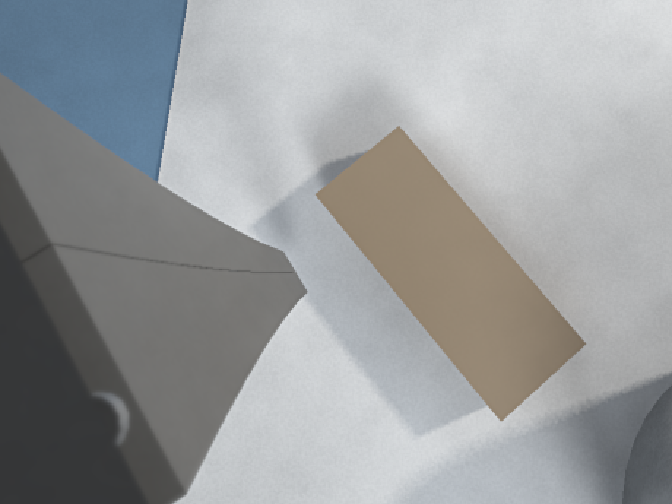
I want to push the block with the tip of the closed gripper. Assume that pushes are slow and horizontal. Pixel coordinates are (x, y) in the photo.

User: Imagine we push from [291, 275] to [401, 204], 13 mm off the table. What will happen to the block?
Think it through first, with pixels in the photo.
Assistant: In the photo, it goes mostly right.
The center of mass is at [447, 267].
The push's line passes above the center of mass.
Pushing right, above the center of mass, turns it clockwise.
Answer: It slides, and turns clockwise by about 20° (seen from above).
